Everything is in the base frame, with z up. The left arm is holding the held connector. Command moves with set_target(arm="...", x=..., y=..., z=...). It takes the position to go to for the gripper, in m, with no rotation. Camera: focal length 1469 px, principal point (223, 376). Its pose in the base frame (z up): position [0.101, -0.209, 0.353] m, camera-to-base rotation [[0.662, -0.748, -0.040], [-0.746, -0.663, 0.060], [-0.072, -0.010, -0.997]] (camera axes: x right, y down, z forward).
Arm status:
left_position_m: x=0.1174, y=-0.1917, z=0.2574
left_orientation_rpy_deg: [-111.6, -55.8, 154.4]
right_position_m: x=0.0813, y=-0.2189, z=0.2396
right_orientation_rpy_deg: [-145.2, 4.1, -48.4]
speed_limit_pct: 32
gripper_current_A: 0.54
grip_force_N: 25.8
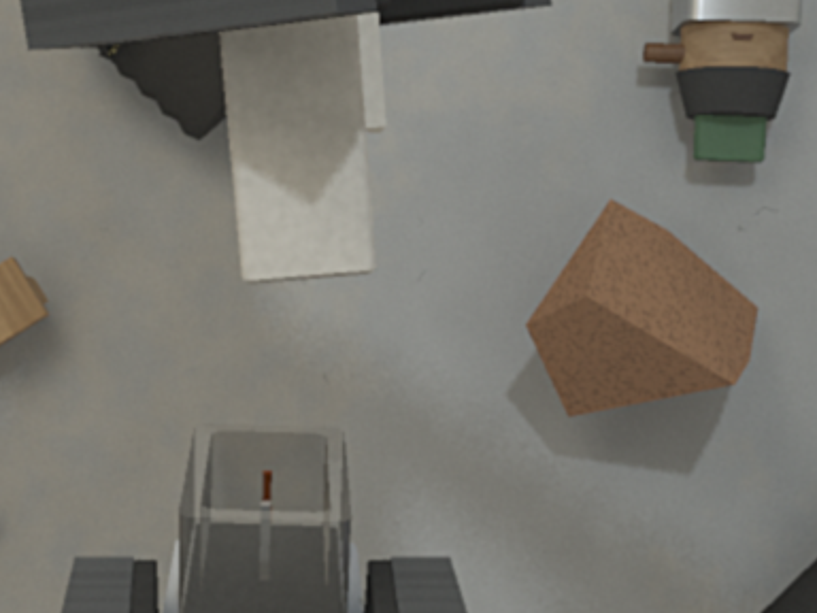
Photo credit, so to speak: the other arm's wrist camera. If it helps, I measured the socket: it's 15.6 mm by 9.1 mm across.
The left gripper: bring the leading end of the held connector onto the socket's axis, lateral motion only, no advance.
set_target(arm="left", x=0.1169, y=-0.1886, z=0.2529)
